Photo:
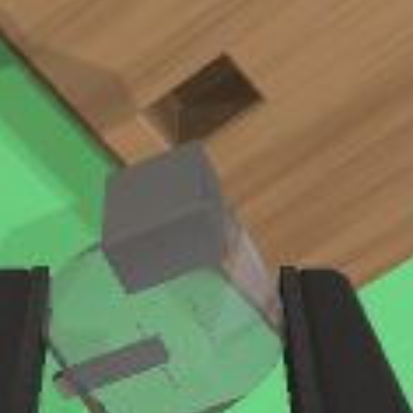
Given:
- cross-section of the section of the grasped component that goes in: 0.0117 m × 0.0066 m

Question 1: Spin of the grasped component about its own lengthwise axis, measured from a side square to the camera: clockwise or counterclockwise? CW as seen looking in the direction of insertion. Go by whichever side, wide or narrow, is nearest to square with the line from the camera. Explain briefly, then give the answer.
Across its tip, its midline runs from (121, 195) to (208, 160)
Square to the camera, that would run from (116, 177) to (212, 177)
So it's rolled about 25° counterclockwise
Answer: Counterclockwise
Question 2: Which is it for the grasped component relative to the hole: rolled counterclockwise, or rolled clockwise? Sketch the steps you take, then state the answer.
Across its tip, its midline runs from (121, 195) to (208, 160)
Matched to the hole, that would run from (126, 203) to (202, 151)
So it's rolled about 13° clockwise
Answer: Clockwise
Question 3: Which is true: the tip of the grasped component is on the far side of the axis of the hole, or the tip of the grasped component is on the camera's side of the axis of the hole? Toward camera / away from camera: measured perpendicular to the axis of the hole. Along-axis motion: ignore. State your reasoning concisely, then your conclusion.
Tip at (164, 177), hole at (200, 108)
Gap along the axis ≈ 11.8 mm
Pushed straight in, it lands at (164, 129)
Its miss has a component of 20.2 px away from the camera
Scale that way ≈ 7.15 px/mm
Offset = 20.2 / 7.15 = 2.8 mm
Answer: Far side
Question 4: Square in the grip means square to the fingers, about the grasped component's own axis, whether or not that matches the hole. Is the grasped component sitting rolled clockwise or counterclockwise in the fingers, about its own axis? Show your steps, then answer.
Across its tip, its midline runs from (121, 195) to (208, 160)
Square in the fingers, that would run from (116, 177) to (212, 177)
So it's rolled about 25° counterclockwise
Answer: Counterclockwise
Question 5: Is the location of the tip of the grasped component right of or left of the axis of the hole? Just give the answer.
Left
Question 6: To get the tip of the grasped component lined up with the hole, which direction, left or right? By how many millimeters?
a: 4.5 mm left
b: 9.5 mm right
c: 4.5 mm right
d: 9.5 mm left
c
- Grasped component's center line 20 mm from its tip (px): (164, 278)
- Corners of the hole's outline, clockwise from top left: (139, 114), (223, 55), (261, 101), (178, 158)
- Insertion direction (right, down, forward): [0.00, -0.48, 0.87]
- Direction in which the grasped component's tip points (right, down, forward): [0.00, -0.48, 0.87]
